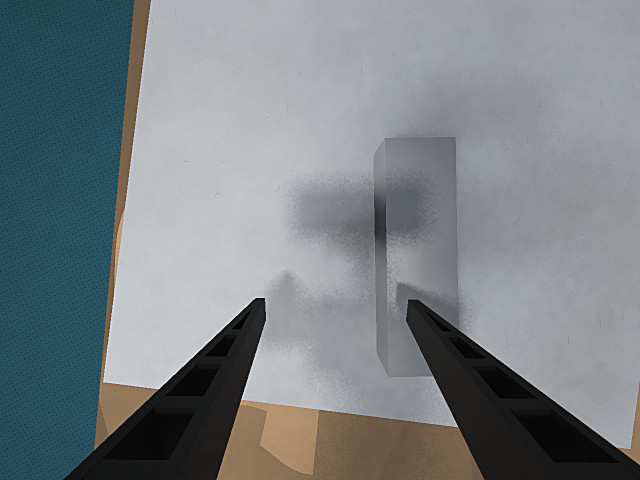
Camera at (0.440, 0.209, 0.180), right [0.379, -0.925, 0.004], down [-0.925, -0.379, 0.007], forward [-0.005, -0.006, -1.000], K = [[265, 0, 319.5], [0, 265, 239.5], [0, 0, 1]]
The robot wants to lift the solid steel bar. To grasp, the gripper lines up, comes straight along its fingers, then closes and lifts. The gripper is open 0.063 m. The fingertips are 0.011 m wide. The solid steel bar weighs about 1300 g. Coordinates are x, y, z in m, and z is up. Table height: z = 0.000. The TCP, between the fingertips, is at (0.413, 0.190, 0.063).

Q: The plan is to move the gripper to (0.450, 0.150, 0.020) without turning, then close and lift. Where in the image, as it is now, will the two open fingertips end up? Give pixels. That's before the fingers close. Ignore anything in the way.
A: (363, 258) and (467, 259)

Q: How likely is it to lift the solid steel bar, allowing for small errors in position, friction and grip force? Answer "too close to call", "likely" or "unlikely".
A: likely
